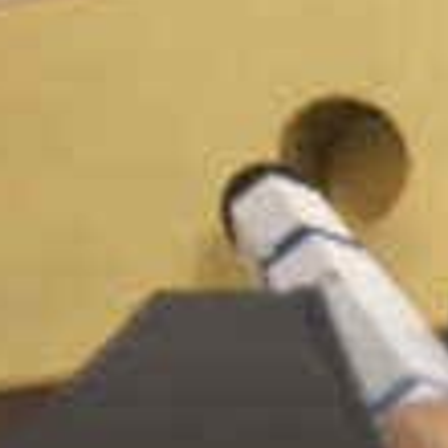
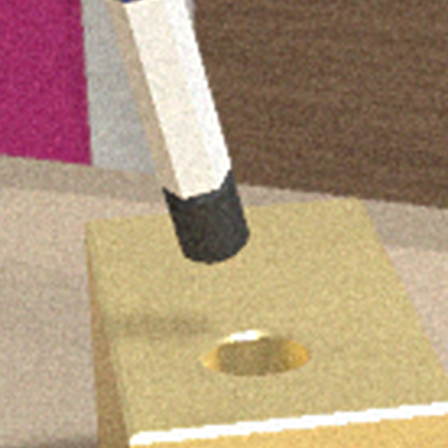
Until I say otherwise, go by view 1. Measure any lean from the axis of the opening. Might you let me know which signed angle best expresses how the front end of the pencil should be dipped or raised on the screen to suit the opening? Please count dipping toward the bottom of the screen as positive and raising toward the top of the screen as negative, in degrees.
+10°
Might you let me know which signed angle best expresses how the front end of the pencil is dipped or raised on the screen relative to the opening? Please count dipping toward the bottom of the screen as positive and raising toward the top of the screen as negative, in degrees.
-10°
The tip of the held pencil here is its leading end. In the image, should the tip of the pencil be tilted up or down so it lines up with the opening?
down
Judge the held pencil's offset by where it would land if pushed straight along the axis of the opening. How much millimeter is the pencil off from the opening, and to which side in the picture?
5 mm to the left
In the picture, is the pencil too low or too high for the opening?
It's too low in the picture.
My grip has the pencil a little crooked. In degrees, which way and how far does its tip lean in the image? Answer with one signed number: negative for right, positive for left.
18°
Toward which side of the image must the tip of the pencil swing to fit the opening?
Right
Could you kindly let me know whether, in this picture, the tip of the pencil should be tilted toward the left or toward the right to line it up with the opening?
The tip should be tilted toward the right.
